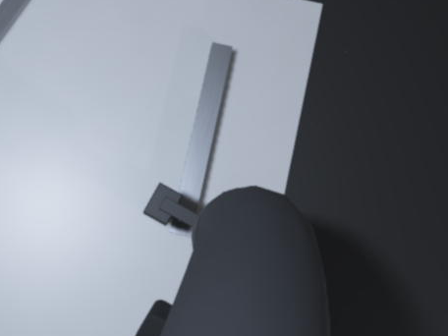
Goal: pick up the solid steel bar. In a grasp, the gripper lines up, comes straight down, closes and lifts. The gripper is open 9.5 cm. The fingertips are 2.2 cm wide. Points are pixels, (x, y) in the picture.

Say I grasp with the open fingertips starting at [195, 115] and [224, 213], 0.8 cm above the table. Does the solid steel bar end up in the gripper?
No.
